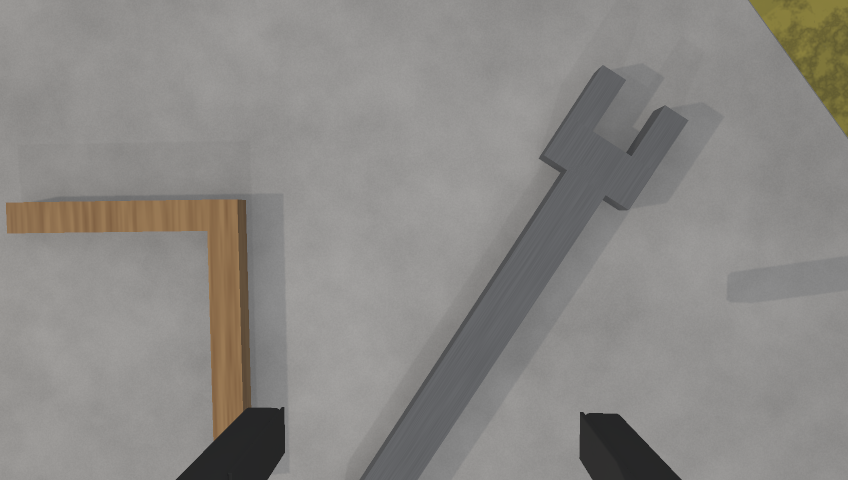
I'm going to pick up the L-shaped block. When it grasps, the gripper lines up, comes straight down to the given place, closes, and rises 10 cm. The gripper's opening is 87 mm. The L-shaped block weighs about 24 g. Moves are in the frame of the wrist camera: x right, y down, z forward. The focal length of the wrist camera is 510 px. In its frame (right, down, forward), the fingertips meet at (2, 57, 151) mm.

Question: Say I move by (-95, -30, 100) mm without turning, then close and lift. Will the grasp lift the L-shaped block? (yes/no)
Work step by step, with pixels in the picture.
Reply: Open fingertips: (147, 294) and (323, 296)
Their height above the table: 7 mm
Way in: clear.
The fingers overlap it by 4 mm from their tips.
Width at the pads: 15 mm
Once gripped, the pads press on it head-on.
Weight: about 24 g
Center of mass: (182, 291), 23 mm horizontally from the middle of where it's gripped
The pads can hold that.
Answer: yes

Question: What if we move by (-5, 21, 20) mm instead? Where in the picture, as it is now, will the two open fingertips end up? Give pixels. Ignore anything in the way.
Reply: (285, 470) and (545, 475)

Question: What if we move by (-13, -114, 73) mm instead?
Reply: (300, 109) and (498, 110)

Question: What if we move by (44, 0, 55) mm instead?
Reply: (430, 379) and (646, 382)

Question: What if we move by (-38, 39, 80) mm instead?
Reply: (249, 450) and (441, 453)

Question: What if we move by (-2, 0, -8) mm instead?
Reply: (268, 440) and (579, 445)

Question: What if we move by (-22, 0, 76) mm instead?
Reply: (281, 366) and (477, 369)
